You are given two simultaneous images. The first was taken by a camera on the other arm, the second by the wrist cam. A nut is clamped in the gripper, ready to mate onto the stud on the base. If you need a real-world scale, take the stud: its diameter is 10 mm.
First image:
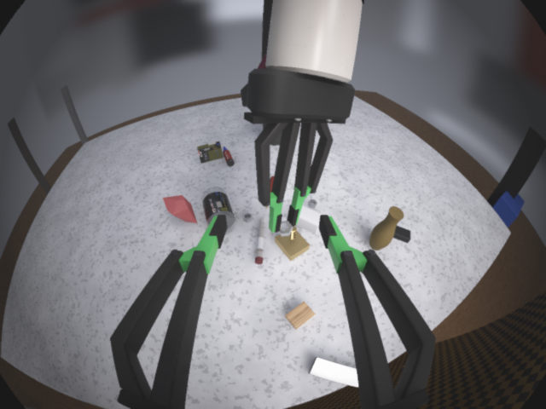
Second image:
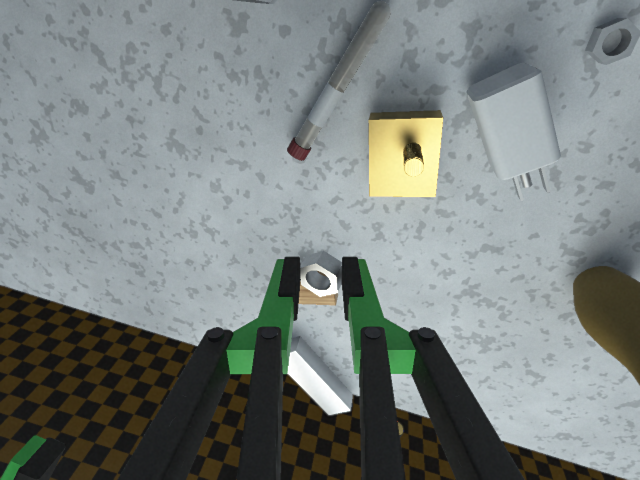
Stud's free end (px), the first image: [293, 228]
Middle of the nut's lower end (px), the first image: [284, 230]
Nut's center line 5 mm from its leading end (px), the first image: [284, 228]
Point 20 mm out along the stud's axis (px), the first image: [294, 220]
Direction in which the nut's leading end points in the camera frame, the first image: [0.12, 0.54, 0.84]
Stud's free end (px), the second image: [413, 167]
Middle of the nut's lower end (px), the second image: [325, 267]
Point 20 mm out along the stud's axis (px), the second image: [415, 184]
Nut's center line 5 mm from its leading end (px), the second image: [321, 274]
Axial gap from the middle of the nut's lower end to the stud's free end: 51.7 mm
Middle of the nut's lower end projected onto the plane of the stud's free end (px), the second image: [341, 209]
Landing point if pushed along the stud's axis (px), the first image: [283, 251]
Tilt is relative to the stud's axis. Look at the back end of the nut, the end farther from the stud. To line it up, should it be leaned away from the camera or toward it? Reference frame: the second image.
Toward it
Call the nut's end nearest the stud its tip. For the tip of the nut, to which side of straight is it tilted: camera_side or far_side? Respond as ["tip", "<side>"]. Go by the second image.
["tip", "camera_side"]
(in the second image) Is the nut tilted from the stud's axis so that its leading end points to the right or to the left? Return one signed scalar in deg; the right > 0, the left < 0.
10
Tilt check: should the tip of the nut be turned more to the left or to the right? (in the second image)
left
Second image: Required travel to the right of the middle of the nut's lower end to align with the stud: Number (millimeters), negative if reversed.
33.4
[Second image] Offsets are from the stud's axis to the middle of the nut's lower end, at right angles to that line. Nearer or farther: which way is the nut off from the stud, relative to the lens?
Farther
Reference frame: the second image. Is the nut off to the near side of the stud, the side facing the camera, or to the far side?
far
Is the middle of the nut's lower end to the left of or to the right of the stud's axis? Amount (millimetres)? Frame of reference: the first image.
11.6 mm left
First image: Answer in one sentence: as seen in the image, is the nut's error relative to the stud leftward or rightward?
Its error is leftward.
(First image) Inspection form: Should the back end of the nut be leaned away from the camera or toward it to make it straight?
The back end should be leaned 11° away from the camera.
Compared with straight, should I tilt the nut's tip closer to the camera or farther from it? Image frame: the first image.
Closer to the camera.
